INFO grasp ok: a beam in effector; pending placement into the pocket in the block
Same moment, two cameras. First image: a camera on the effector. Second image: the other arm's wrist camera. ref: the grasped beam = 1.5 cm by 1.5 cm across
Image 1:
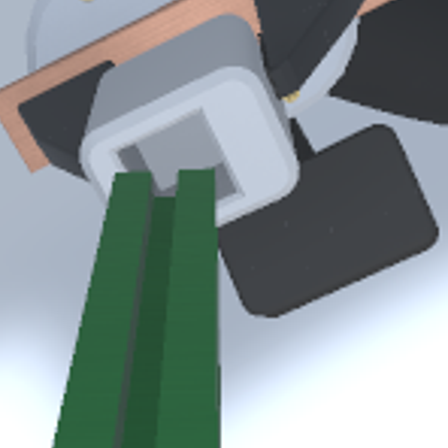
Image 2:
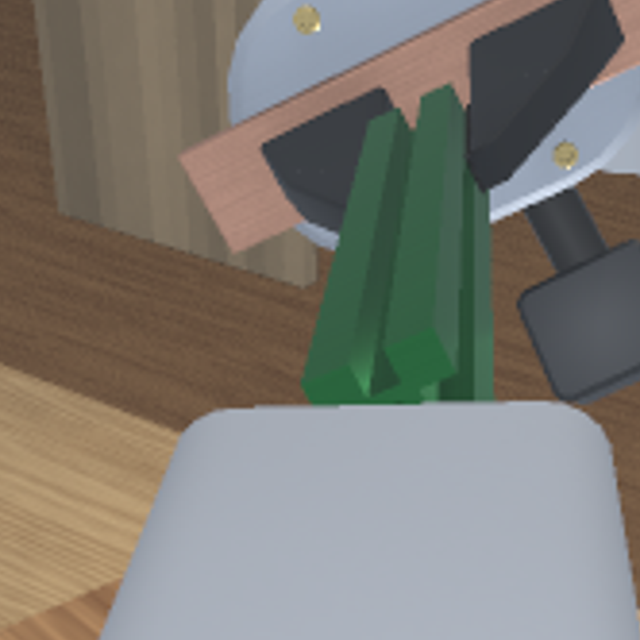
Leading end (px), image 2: (399, 417)
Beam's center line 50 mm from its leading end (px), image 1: (152, 384)
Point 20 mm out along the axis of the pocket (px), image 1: (175, 217)
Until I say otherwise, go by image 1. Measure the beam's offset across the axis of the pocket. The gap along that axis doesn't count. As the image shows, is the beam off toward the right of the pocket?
No
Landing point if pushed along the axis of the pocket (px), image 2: (381, 570)
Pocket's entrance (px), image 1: (177, 174)
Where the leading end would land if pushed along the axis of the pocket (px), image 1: (172, 154)
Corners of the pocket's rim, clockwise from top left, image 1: (115, 153), (198, 114), (237, 194), (157, 230)
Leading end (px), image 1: (167, 217)
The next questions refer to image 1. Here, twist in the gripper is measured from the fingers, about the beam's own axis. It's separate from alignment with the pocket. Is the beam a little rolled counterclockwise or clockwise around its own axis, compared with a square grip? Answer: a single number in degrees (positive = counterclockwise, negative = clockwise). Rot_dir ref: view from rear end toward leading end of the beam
0.0
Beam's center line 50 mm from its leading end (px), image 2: (417, 252)
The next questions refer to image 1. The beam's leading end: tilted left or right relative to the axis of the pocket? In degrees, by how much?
Right, 0.6°
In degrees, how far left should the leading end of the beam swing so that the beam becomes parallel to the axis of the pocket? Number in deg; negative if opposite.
0.6
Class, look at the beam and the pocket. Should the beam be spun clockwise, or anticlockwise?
anticlockwise
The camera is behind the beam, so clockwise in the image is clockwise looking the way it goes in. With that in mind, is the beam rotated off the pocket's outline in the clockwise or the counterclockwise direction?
It's rotated off in the clockwise direction.
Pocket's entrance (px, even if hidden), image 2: (369, 534)
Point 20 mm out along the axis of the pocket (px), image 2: (383, 424)
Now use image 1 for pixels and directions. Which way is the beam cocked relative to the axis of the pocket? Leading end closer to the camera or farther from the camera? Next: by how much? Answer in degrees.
Farther, 0.6°
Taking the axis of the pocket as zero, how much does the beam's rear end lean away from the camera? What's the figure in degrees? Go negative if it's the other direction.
-0.6
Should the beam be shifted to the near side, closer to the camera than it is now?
No
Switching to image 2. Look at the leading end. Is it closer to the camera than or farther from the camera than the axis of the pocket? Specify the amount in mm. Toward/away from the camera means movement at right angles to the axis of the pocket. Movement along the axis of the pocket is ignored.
Farther, 3.5 mm
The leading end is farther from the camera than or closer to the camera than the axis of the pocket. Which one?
Farther
